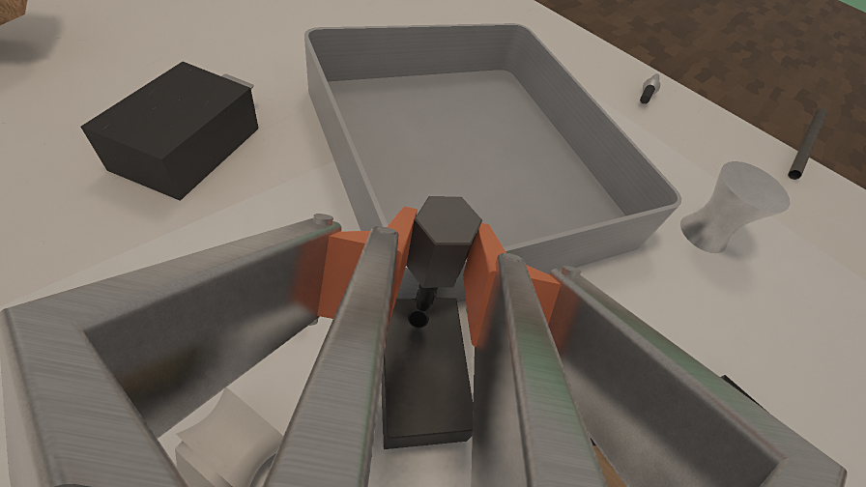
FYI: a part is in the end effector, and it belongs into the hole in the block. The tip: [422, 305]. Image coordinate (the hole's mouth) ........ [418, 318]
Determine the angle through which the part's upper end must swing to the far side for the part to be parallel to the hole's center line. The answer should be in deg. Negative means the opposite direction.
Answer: 2
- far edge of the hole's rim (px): [420, 310]
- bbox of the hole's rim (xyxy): [409, 310, 427, 326]
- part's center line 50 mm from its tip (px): [442, 239]
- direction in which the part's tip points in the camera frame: [-0.18, 0.56, 0.81]
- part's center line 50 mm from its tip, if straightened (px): [443, 235]
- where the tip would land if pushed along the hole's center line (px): [418, 318]
